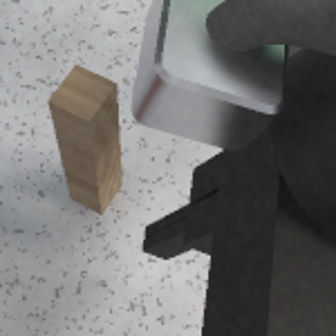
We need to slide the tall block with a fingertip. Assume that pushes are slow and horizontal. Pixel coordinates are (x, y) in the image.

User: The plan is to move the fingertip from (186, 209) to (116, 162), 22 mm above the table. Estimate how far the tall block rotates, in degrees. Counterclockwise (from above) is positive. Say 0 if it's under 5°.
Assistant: 25

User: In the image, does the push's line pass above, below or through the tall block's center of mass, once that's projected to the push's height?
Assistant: Above it

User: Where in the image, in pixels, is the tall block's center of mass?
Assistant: (90, 148)

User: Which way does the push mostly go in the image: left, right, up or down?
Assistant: left
